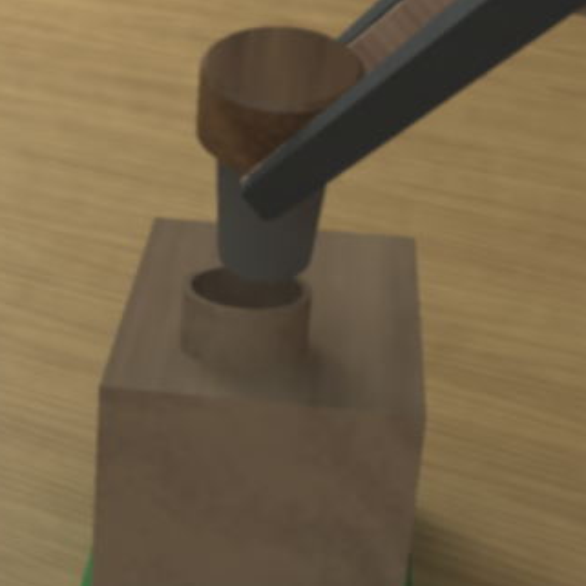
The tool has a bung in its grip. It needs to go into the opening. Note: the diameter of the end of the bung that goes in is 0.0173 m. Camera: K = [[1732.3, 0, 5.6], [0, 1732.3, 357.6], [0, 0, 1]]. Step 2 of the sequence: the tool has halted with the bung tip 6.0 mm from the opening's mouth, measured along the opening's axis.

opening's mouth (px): (247, 287)
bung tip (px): (264, 253)
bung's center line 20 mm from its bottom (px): (274, 147)
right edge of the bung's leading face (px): (311, 257)
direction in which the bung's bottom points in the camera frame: [0.02, 0.77, 0.64]
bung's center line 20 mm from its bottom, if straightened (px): (274, 133)
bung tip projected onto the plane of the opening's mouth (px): (261, 288)
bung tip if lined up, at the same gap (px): (249, 252)

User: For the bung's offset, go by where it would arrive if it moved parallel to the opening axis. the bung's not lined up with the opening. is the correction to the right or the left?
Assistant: to the left

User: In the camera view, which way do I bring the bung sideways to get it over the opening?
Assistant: To the left

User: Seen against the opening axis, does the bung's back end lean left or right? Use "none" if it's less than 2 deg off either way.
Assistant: none

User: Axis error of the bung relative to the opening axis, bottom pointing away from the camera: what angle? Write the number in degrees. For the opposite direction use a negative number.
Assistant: 15

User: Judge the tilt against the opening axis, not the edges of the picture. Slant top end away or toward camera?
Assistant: away
